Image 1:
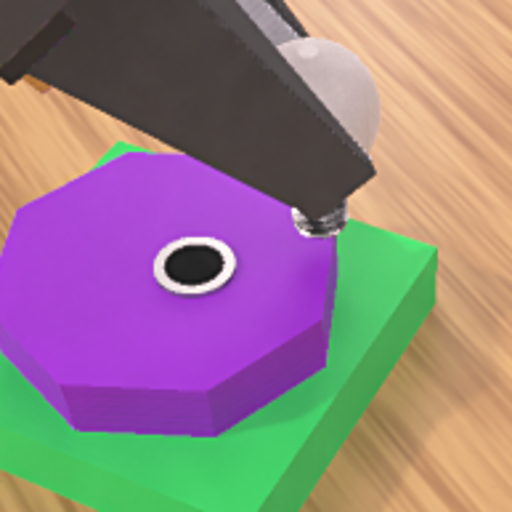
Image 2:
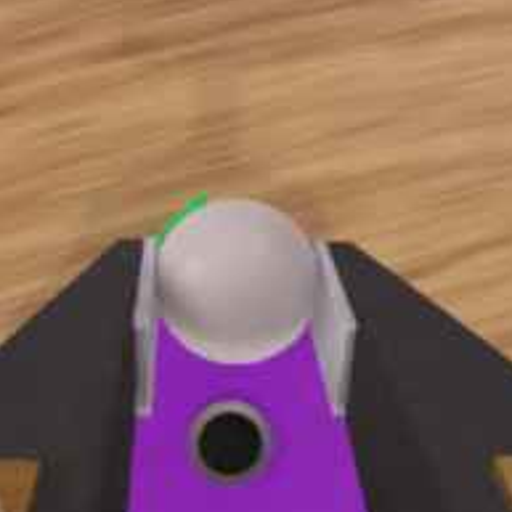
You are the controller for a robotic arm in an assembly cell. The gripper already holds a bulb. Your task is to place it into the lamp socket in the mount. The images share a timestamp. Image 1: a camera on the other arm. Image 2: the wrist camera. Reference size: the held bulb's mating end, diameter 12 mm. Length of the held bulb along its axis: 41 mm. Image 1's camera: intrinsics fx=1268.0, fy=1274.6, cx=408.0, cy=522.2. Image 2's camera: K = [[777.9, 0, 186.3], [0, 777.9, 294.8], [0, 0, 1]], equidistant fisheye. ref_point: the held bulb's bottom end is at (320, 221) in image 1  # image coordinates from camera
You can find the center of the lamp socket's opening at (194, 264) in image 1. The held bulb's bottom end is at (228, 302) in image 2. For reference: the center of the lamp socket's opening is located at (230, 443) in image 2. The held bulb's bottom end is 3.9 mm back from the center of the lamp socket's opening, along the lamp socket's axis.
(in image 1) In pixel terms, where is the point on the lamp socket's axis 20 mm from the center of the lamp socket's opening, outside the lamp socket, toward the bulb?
(180, 189)

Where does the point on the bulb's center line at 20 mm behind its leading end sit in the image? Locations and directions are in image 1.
(314, 143)

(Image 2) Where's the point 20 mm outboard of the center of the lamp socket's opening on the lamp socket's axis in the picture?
(236, 450)

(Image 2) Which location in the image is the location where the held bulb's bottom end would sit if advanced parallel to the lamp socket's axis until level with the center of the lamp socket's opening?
(227, 304)

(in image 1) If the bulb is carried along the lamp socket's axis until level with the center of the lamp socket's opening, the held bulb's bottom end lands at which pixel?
(321, 234)

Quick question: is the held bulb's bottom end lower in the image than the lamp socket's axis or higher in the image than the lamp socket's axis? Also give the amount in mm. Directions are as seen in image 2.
higher, 28 mm

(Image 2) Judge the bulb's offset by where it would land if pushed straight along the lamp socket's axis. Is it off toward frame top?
Yes

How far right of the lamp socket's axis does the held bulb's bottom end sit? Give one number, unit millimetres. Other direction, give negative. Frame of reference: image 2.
0

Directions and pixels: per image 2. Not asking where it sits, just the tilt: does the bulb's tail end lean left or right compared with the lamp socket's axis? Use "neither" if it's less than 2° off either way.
neither
